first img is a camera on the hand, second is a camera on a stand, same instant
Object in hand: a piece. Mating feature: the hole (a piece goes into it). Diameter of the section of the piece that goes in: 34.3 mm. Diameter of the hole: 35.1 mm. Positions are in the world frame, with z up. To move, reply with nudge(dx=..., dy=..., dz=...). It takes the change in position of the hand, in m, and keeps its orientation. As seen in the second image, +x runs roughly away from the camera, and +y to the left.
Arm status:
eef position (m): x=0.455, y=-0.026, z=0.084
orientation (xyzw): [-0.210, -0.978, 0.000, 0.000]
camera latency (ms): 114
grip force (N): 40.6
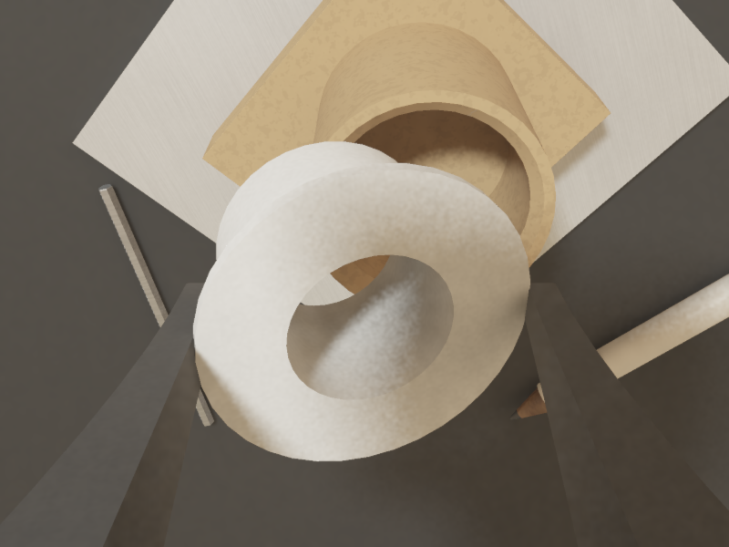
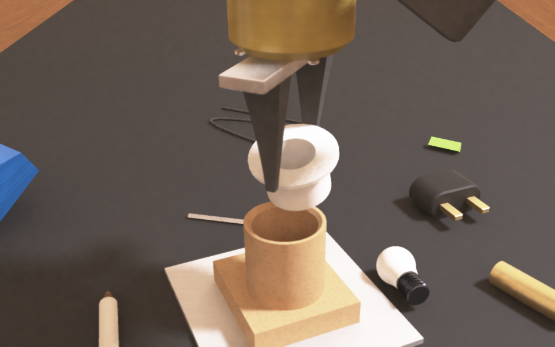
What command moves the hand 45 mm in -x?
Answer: nudge(dx=-0.045, dy=0.000, dz=0.000)

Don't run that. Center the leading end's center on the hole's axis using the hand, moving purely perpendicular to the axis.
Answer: nudge(dx=-0.016, dy=0.007, dz=0.000)
